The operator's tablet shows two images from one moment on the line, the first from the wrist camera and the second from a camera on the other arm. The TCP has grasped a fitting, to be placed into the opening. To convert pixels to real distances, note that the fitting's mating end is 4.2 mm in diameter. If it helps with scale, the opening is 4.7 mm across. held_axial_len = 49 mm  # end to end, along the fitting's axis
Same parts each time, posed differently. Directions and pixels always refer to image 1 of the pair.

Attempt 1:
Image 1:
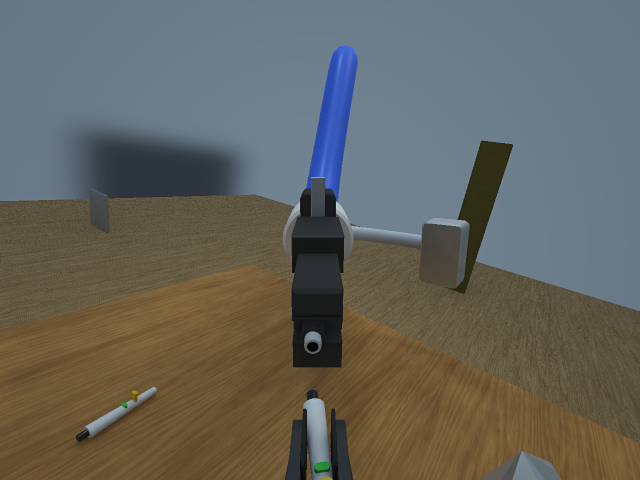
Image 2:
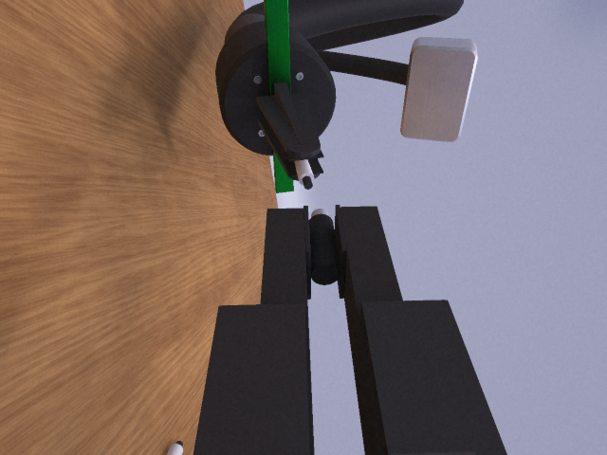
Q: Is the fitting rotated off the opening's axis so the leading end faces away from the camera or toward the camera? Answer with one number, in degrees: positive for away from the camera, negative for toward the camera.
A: -9
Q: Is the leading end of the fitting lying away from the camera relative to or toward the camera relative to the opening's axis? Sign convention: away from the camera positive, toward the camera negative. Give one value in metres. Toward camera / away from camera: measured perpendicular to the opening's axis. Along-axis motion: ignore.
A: 0.0039
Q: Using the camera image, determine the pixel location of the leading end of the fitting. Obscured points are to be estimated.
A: (312, 393)

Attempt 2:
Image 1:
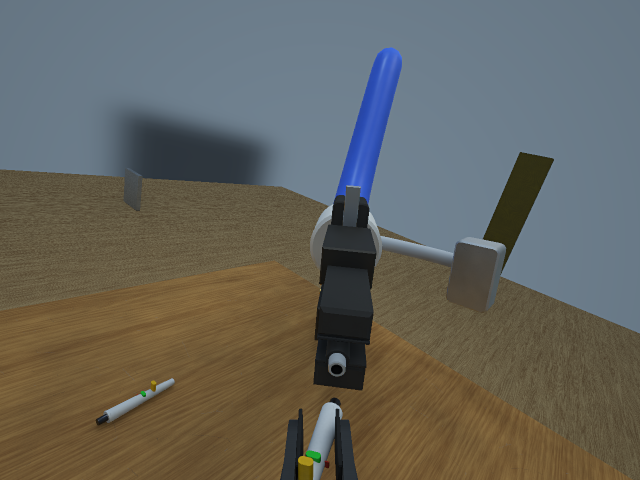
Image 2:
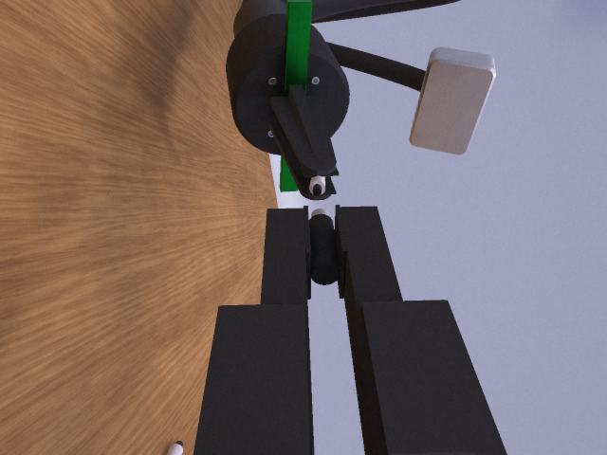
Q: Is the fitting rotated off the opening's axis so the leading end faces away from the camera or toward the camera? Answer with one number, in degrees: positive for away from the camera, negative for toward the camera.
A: 5
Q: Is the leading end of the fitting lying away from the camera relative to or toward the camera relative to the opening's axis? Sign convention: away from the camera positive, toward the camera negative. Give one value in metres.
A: 0.0002
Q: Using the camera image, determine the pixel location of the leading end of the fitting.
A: (335, 402)
